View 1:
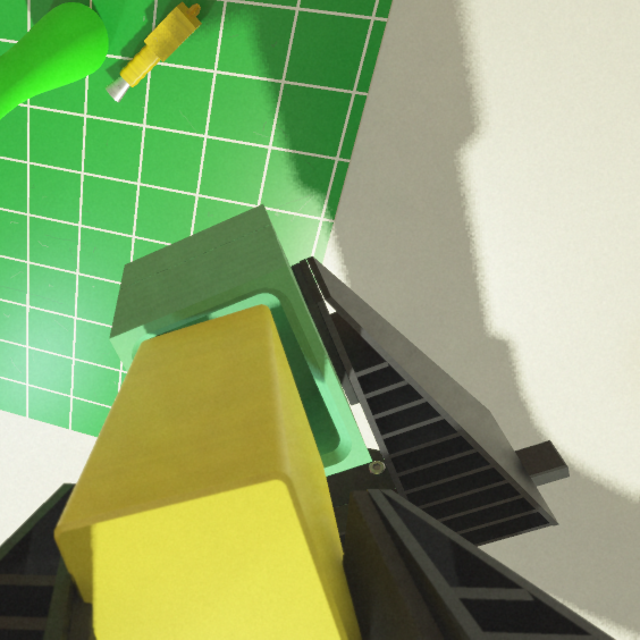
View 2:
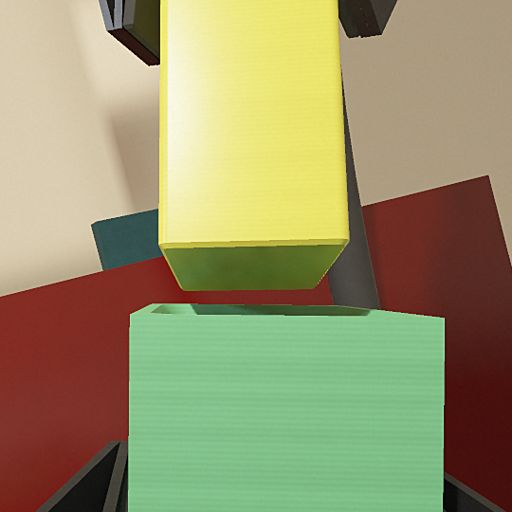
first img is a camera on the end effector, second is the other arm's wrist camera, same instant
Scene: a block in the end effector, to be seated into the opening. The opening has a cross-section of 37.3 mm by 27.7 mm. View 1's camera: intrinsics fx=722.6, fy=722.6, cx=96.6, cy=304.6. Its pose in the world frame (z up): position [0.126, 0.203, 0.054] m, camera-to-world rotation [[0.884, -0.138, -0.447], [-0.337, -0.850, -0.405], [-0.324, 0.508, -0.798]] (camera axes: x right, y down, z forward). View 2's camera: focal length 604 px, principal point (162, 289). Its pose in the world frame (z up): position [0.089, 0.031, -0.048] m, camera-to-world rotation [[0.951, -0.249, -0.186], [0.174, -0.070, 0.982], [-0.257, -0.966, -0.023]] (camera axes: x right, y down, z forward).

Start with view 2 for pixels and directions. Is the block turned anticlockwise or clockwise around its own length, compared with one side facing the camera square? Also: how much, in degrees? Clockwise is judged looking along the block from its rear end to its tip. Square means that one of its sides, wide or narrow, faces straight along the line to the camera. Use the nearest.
Anticlockwise, 1 degree

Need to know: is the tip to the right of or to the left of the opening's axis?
Left

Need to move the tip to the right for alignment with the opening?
Yes

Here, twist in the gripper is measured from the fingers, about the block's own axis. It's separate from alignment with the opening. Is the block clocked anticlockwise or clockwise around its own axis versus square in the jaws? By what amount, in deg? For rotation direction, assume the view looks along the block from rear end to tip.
Anticlockwise, 21 degrees

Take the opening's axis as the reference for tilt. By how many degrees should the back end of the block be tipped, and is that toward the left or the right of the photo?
2°, toward the right.

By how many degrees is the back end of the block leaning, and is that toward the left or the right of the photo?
2°, toward the left.

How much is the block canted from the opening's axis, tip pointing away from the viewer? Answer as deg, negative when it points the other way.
-10

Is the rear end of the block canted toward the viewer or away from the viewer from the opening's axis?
Away

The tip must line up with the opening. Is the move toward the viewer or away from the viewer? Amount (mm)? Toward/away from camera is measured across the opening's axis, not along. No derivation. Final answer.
Toward, 2.8 mm

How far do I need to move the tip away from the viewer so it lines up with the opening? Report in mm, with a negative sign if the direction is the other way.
-2.8

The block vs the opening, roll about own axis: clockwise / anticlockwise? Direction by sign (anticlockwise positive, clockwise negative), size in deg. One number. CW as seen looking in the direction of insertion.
-5
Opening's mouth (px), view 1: (242, 401)
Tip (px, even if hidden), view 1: (231, 406)
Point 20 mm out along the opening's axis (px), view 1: (252, 463)
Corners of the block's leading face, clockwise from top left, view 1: (141, 343), (264, 305), (321, 469), (200, 499)
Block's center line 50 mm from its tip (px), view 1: (223, 566)
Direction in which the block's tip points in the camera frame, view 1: [0.19, -0.25, 0.95]
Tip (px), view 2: (249, 272)
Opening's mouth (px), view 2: (261, 309)
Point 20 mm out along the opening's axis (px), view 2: (262, 175)
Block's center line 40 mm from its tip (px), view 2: (245, 36)
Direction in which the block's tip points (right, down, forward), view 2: [-0.01, 0.98, -0.17]
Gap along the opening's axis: 5.6 mm
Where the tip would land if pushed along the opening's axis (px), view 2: (249, 308)
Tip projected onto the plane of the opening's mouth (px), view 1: (229, 391)

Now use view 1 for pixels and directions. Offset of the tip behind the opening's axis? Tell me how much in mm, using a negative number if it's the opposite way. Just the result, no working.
-2.5

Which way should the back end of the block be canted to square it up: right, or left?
It should be canted right.

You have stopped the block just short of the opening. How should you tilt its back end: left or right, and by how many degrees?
Right, 3°
